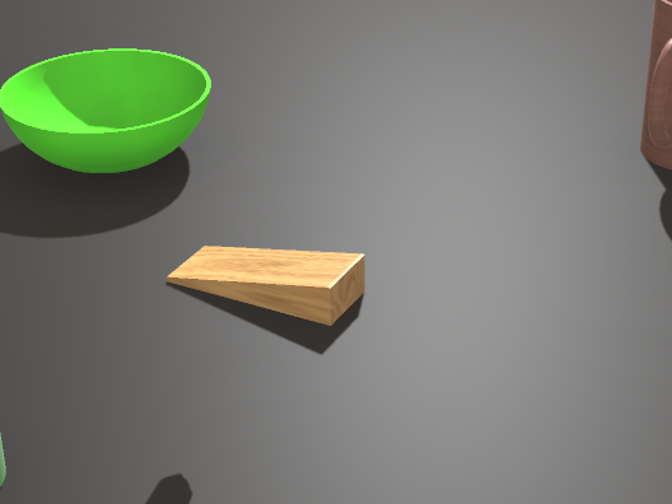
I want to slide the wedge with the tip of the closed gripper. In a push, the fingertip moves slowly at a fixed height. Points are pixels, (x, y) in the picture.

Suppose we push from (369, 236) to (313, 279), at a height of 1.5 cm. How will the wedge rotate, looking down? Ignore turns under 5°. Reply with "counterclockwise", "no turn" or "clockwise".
clockwise
